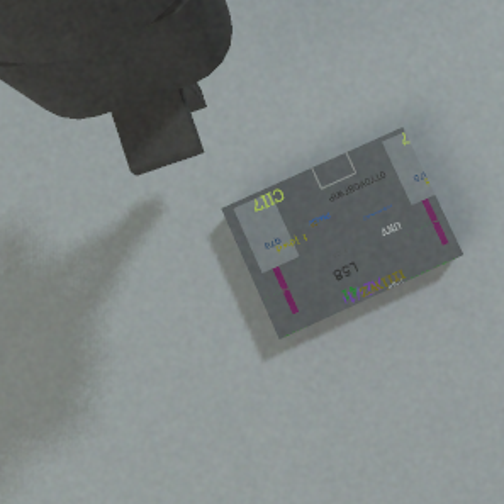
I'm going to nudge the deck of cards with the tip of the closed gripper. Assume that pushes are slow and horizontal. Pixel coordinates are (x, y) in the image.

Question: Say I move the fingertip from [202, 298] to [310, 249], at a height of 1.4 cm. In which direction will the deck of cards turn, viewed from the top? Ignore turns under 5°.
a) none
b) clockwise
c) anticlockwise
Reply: a
